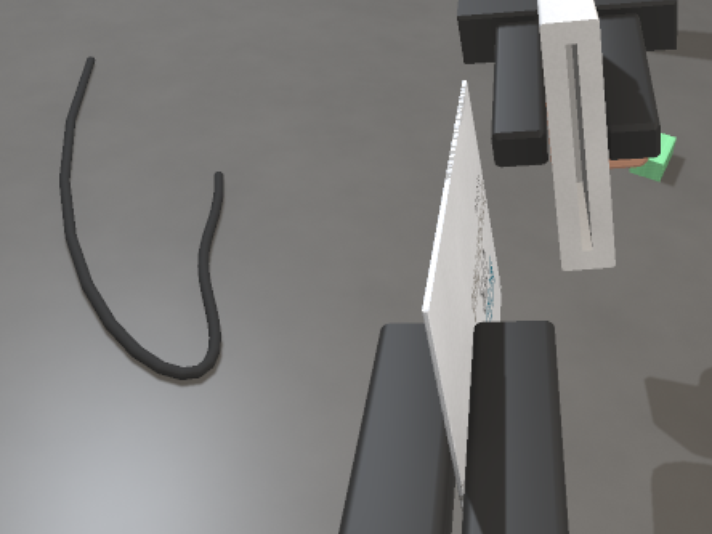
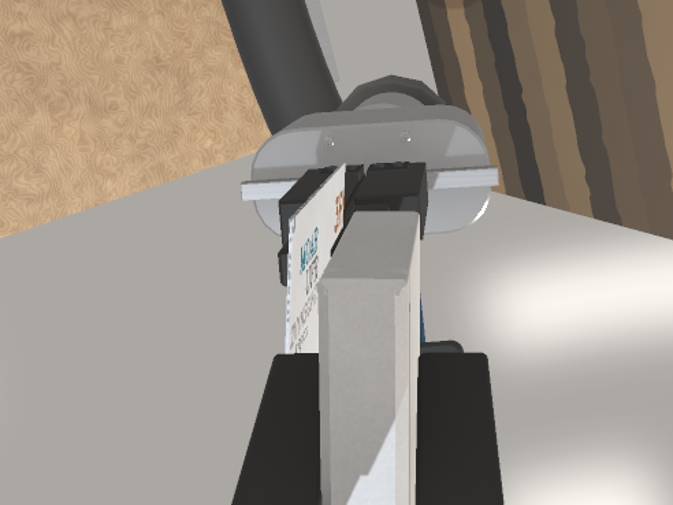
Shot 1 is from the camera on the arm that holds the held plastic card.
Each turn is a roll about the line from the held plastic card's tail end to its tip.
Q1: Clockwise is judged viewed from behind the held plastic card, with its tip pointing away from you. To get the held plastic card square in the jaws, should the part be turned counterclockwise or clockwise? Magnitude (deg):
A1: clockwise, 6 deg
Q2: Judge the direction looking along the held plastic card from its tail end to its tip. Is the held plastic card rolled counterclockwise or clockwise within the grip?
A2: counterclockwise
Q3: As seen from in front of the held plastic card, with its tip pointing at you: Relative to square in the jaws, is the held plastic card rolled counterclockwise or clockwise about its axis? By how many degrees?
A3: clockwise, 6 deg
